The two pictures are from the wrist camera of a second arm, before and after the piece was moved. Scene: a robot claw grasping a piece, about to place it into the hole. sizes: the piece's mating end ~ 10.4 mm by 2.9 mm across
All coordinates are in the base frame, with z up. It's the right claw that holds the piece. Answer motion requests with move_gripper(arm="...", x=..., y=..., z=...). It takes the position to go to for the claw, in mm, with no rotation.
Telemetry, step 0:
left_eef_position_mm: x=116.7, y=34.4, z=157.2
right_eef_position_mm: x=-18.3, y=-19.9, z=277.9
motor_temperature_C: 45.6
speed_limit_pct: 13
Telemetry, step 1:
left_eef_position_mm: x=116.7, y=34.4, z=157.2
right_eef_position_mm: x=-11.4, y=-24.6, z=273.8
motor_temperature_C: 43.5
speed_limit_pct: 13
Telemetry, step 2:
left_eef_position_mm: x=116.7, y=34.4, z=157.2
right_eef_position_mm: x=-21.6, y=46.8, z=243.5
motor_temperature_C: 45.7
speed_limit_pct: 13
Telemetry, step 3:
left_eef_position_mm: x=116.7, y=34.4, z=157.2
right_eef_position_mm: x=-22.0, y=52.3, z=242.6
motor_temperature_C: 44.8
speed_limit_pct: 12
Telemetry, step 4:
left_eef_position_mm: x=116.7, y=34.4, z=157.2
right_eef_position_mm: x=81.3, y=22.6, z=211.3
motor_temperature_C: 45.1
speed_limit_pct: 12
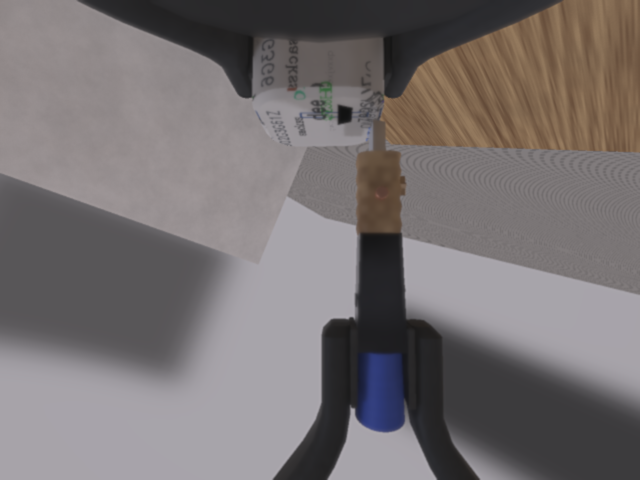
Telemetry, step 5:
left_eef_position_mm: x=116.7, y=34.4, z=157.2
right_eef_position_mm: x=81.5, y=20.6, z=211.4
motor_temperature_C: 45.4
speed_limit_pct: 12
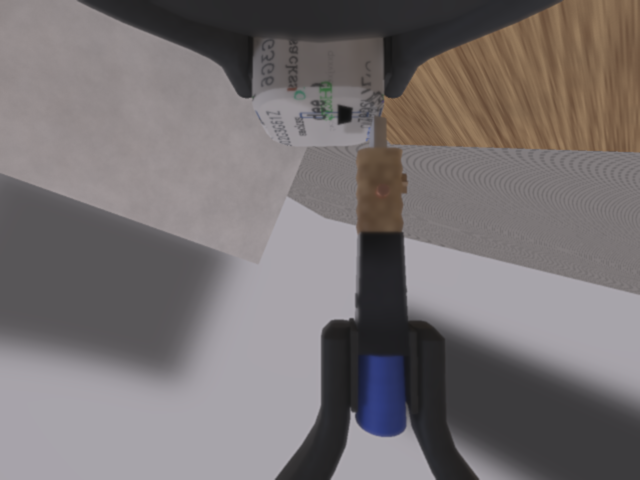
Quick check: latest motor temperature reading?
45.4 C
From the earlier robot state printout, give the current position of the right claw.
x=81.5, y=20.6, z=211.4
